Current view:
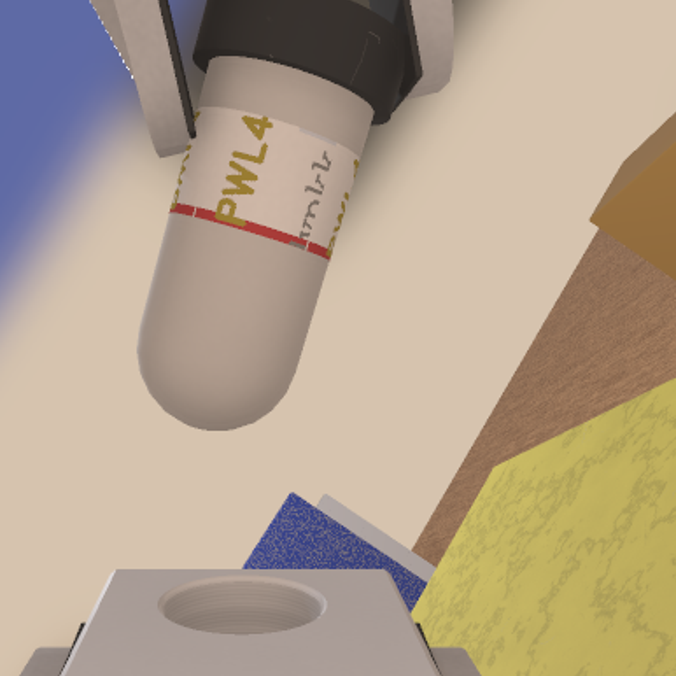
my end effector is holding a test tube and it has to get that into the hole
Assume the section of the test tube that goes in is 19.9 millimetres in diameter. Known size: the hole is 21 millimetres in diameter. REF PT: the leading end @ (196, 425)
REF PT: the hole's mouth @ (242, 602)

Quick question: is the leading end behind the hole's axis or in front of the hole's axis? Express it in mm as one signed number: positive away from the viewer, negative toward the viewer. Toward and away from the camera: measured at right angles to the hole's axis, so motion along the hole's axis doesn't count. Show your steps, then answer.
Leading end at (196, 425), hole at (242, 602)
Gap along the axis ≈ 24.1 mm
Pushed straight in, it lands at (199, 608)
Its miss has a component of 5.7 px toward the viewer
Scale that way ≈ 2.67 px/mm
Offset = 5.7 / 2.67 = 2.1 mm
Final answer: -2.1
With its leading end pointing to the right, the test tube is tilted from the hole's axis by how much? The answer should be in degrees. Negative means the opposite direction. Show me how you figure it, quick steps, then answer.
Leading end at (196, 425)
30 mm back along its center line: (264, 184)
If it were straight, that would be at (193, 174)
The difference has a component of 71.1 px to the right
At about 8.46 px/mm, that's 71.1 / 8.46 = 8.4 mm
Its rear end leans asin(8.4 / 30) = 16° that way, so its leading end points to the left
Final answer: -16
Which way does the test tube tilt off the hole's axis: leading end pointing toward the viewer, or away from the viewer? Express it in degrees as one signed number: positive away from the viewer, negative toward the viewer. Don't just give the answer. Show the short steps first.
If it were straight, the test tube would be seen about 81° from end-on
It's seen about 81° from end-on
Its rear end leans 81 - 81 = 0°
Final answer: 0
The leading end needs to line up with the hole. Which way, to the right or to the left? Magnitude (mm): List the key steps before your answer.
Leading end at (196, 425), hole at (242, 602)
Gap along the axis ≈ 24.1 mm
Pushed straight in, it lands at (199, 608)
Its miss has a component of 43.4 px to the left
Scale that way ≈ 7.6 px/mm
Offset = 43.4 / 7.6 = 5.7 mm
Final answer: 5.7 mm right
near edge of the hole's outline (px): (244, 632)
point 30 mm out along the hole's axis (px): (241, 376)
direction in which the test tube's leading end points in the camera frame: [-0.28, 0.94, 0.19]
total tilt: 16 degrees
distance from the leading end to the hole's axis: 6.1 mm
